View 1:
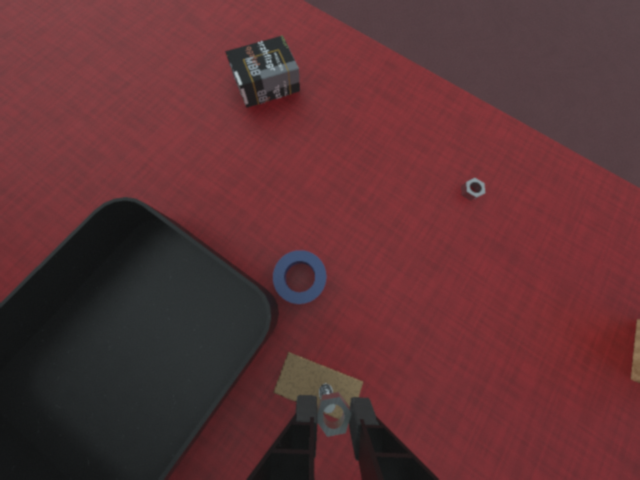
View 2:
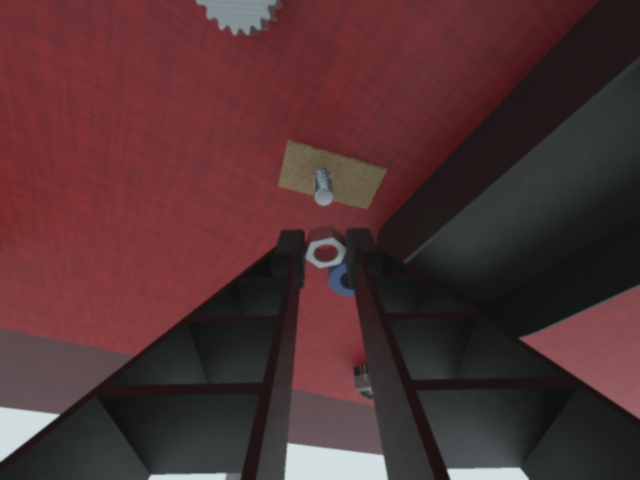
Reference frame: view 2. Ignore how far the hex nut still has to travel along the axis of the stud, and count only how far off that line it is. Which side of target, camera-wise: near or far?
Far.
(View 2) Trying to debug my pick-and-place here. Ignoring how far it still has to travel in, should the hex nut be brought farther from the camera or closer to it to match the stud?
Closer
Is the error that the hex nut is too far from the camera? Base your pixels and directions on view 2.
Yes
